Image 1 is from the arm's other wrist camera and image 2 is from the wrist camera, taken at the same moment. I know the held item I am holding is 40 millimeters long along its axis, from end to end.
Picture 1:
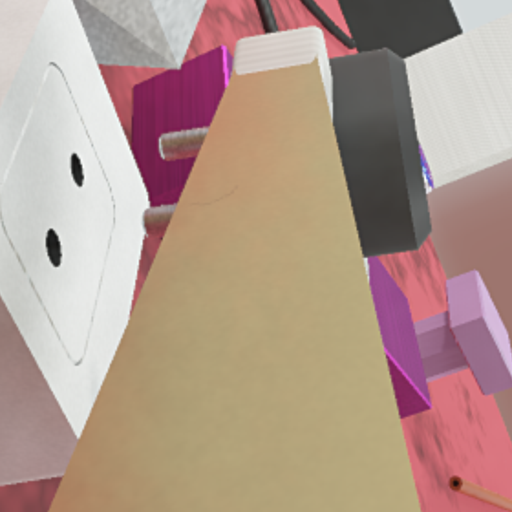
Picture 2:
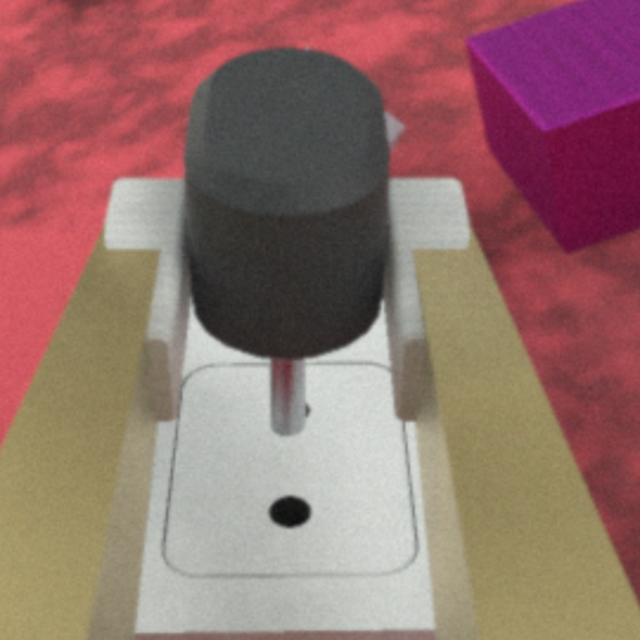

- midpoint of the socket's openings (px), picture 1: [66, 206]
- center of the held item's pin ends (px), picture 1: [154, 183]
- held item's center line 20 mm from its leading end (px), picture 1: [283, 163]
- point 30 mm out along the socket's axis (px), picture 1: [259, 170]
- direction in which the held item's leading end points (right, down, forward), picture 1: [-0.98, 0.15, 0.11]
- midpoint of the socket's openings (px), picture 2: [290, 458]
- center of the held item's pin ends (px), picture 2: [287, 374]
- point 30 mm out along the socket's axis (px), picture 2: [285, 282]
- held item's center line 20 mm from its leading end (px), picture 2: [287, 252]
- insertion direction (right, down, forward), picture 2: [0.02, 0.84, 0.55]
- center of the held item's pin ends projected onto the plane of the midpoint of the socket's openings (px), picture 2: [290, 450]
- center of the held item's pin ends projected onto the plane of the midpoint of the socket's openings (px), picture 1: [67, 200]
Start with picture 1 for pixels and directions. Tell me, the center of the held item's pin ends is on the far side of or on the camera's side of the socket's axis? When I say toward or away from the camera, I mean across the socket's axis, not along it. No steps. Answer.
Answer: far side
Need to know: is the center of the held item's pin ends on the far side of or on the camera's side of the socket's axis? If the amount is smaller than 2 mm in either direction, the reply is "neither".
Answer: neither
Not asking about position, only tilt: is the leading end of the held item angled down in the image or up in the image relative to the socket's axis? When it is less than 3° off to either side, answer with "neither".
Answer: neither
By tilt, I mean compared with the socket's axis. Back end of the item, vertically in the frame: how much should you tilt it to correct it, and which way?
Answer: 2°, up
